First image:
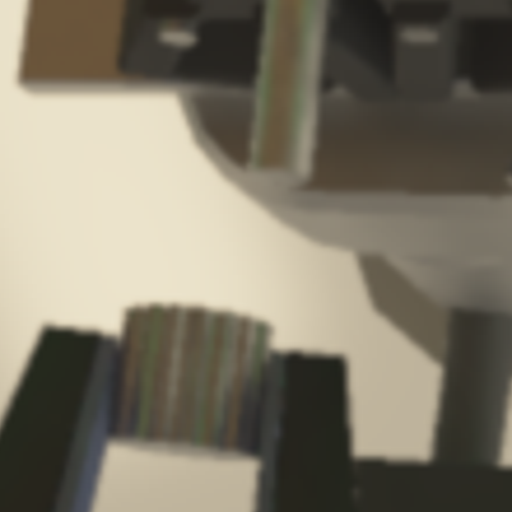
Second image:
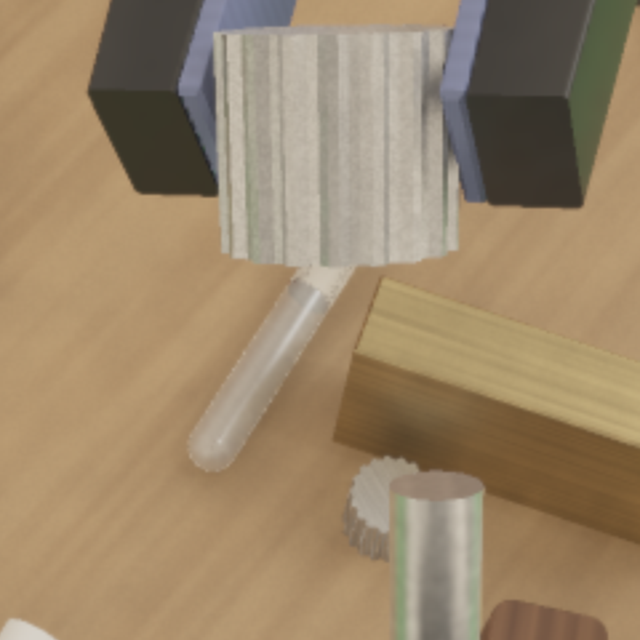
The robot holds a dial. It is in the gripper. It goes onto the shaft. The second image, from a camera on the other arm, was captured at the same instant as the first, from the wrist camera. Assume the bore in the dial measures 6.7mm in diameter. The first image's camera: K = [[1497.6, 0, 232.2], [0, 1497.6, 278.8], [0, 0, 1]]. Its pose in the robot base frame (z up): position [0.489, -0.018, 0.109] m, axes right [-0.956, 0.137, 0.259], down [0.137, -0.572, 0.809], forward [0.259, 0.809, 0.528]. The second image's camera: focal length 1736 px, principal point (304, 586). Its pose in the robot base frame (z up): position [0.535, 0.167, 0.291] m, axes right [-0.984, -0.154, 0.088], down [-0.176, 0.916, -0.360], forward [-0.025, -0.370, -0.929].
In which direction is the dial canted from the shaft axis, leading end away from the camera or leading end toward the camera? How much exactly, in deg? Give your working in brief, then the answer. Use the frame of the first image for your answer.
If it were straight, the dial would be seen about 82° from end-on
It's seen about 80° from end-on
Its back end leans 82 - 80 = 2° toward the camera, so its leading end points away from the camera
Answer: away, 2°
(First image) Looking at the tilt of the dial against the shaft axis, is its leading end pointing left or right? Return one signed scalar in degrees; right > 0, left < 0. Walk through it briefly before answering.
Leading end at (198, 318)
10 mm back along its center line: (187, 414)
If it were straight, that would be at (188, 415)
The difference has a component of 1.0 px left
At about 9.8 px/mm, that's 1.0 / 9.8 = 0.1 mm
Its back end leans asin(0.1 / 10) = 1° that way, so its leading end points right
Answer: 1
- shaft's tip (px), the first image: (279, 177)
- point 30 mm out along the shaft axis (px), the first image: (249, 463)
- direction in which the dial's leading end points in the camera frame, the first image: [0.12, -0.97, 0.20]
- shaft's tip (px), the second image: (436, 485)
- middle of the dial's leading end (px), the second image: (339, 247)
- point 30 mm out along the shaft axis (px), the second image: (440, 22)
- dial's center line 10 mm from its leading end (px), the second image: (338, 90)
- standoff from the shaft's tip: 15.8 mm
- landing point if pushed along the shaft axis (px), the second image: (342, 476)
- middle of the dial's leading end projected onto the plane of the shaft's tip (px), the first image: (215, 170)
